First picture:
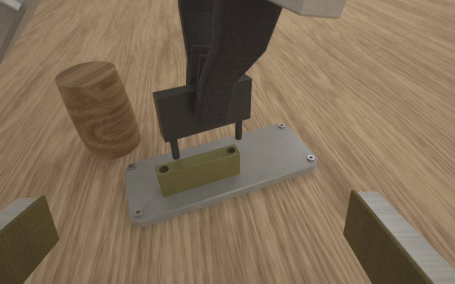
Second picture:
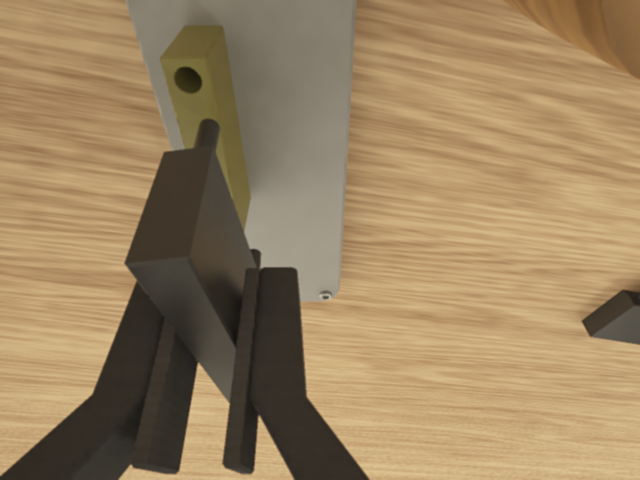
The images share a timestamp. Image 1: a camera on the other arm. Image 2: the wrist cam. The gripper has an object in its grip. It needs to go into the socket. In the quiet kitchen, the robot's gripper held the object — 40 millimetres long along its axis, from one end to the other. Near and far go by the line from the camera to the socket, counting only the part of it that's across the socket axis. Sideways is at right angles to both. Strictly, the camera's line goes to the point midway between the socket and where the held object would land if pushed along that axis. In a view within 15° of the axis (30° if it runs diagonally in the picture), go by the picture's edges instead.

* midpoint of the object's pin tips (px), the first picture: (208, 148)
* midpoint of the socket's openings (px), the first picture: (198, 159)
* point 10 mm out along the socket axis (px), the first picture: (196, 146)
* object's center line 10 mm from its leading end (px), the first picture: (207, 134)
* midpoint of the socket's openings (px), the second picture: (208, 166)
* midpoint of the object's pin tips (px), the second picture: (235, 198)
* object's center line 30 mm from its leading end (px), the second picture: (221, 304)
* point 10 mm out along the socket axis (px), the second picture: (199, 194)
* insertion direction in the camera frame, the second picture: [0.00, -0.71, 0.71]
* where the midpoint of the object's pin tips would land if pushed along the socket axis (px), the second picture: (236, 194)
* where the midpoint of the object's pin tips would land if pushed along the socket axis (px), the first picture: (209, 149)

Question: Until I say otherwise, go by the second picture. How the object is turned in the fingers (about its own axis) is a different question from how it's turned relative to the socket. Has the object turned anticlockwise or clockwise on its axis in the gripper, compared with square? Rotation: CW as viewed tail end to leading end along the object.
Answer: anticlockwise

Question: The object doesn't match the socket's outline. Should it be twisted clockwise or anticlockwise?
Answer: clockwise

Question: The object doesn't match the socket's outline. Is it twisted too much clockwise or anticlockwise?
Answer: anticlockwise

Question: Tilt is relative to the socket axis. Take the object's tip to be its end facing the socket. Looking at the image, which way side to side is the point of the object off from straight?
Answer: Left

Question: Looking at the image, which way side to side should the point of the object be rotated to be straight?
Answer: Right

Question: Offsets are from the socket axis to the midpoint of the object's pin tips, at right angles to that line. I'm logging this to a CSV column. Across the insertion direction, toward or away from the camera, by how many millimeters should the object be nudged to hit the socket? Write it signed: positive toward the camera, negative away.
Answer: 6

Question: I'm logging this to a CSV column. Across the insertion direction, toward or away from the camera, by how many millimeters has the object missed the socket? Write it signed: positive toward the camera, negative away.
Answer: -6

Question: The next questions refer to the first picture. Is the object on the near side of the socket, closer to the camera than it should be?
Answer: No

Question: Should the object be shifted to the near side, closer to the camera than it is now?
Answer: Yes
